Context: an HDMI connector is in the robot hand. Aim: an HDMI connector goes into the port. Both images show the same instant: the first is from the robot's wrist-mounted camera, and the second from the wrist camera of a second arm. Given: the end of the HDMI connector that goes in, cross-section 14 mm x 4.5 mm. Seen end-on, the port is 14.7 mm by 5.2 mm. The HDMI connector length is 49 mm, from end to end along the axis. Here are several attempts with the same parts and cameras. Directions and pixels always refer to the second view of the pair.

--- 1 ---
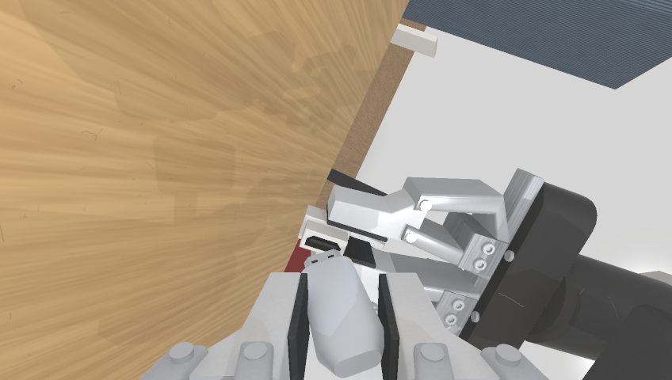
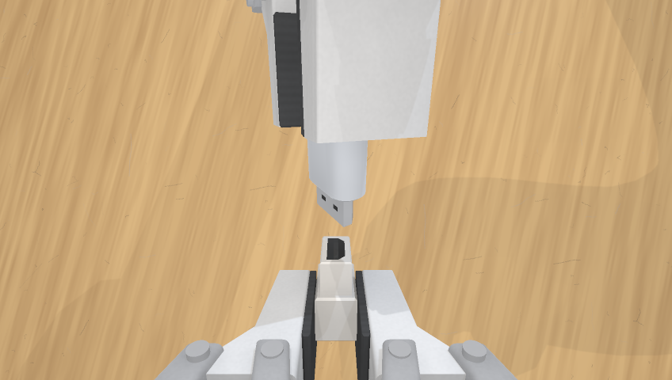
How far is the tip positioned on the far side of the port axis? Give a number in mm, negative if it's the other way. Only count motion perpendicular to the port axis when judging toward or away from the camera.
0.0
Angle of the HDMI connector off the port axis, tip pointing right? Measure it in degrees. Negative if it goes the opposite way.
0
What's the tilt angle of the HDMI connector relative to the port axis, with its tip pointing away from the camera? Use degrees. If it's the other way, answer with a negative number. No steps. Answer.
15
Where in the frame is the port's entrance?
(335, 248)

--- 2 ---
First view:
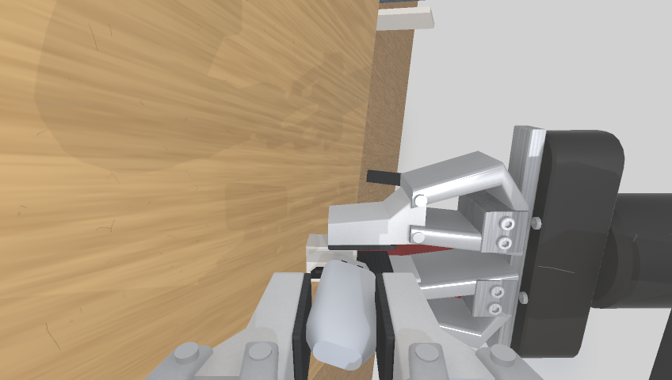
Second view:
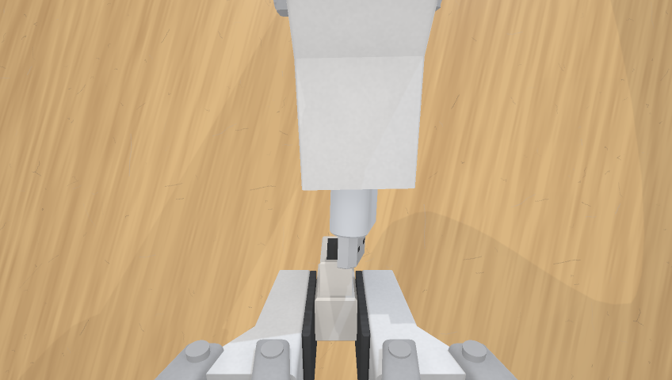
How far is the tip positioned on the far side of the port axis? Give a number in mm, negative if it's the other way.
-8.3
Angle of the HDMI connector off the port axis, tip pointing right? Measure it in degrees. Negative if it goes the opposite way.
-2
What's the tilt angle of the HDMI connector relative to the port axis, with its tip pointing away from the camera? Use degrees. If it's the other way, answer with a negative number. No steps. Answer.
-4
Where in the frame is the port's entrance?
(335, 248)

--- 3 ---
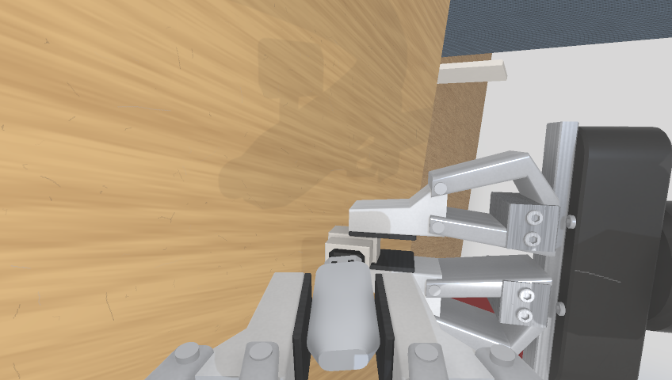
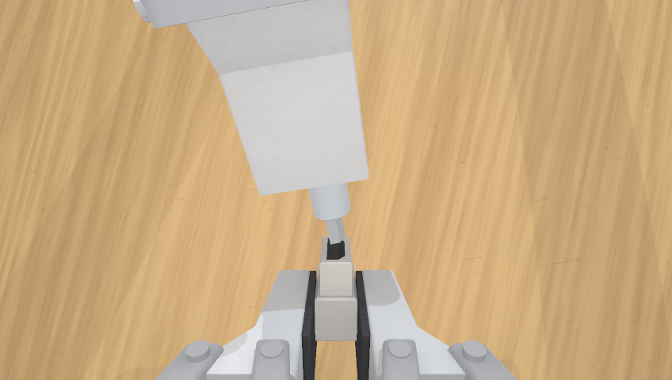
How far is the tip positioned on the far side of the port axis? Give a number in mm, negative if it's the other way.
0.0
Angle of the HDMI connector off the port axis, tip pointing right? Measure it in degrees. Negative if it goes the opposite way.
9
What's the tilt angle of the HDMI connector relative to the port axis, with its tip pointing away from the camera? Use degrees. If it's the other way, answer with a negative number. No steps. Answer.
13
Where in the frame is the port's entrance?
(335, 248)

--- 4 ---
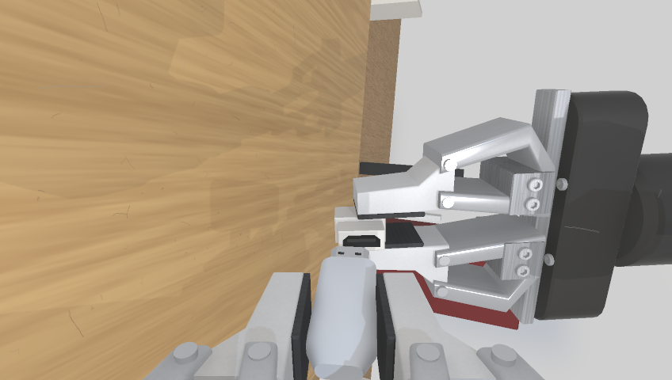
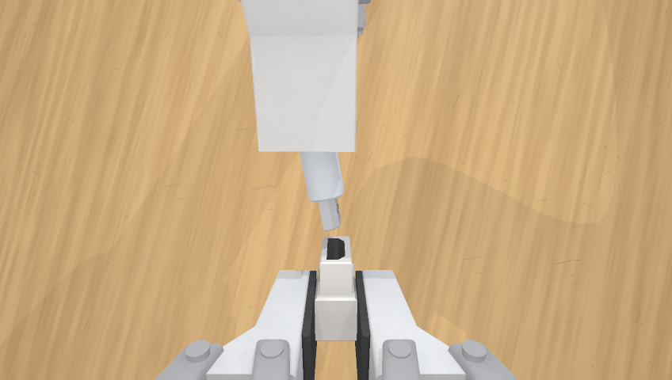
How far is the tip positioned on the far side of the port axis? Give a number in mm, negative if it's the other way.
4.5
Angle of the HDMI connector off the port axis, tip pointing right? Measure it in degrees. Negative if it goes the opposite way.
10
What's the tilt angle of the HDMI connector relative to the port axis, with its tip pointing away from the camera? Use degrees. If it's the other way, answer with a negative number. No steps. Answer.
-5
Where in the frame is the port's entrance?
(335, 248)

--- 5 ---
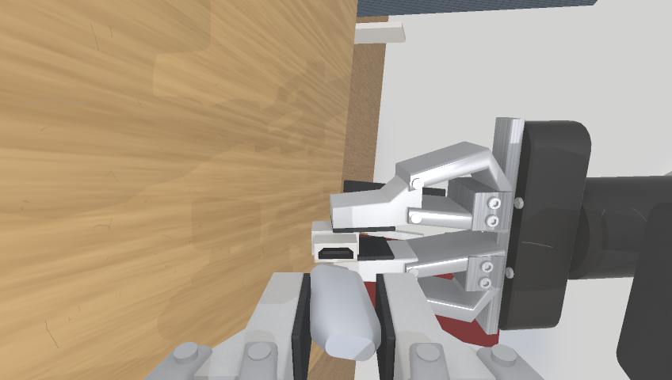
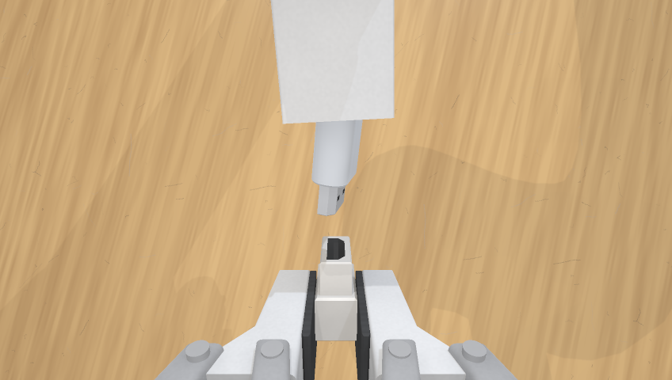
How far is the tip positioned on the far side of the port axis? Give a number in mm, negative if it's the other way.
1.2
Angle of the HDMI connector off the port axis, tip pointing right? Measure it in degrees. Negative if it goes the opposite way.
-5
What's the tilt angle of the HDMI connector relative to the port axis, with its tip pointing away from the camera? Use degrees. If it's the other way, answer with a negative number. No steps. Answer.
4
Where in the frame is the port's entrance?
(335, 248)
